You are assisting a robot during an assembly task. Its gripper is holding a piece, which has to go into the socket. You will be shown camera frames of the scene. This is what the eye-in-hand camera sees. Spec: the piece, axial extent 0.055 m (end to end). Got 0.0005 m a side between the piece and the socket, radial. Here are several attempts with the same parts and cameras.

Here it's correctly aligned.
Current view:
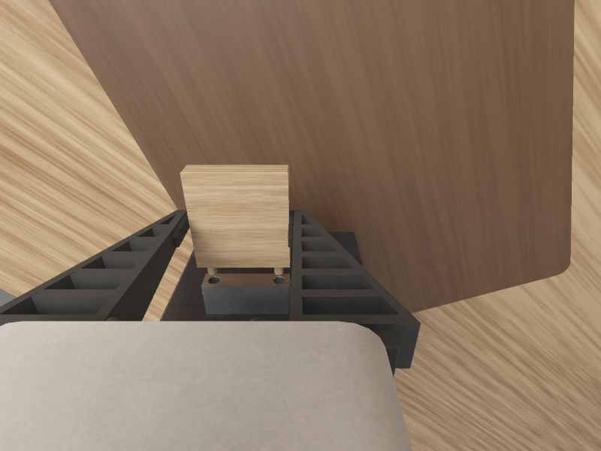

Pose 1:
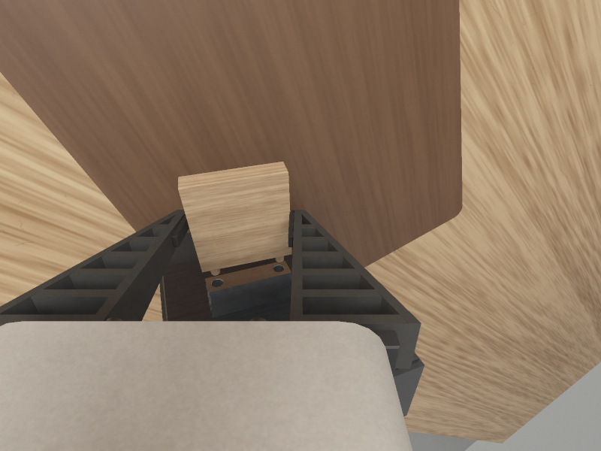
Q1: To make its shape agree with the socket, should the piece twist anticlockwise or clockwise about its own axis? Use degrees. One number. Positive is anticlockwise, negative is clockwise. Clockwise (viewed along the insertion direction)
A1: 6

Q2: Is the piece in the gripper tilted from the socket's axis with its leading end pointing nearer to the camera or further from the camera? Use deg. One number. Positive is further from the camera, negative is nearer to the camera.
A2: 6

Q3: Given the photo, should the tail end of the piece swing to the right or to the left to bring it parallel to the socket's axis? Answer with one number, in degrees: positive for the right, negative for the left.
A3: 3

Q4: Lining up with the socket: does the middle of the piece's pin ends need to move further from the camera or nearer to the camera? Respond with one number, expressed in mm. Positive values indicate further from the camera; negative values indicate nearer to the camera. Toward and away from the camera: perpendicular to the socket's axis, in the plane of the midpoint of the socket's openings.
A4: 0.3

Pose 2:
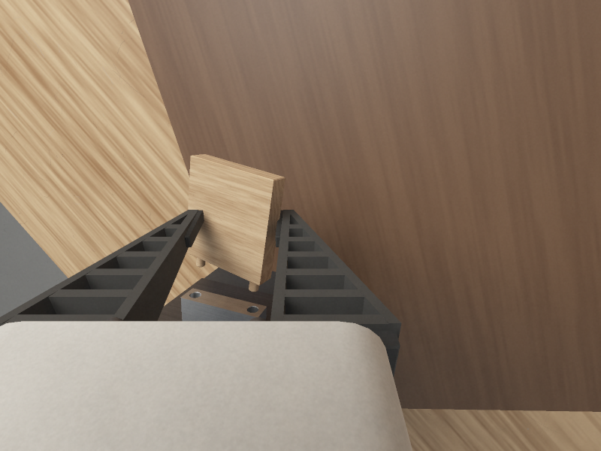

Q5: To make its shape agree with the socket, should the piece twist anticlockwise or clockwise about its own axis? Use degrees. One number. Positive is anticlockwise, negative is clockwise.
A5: 10

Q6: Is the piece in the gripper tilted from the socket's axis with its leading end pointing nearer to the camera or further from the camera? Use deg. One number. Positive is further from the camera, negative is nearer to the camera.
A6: 3

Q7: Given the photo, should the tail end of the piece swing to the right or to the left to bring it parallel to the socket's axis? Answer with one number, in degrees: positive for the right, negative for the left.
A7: -5

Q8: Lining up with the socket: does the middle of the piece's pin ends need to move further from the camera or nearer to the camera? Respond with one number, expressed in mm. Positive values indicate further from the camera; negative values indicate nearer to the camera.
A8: 3.5
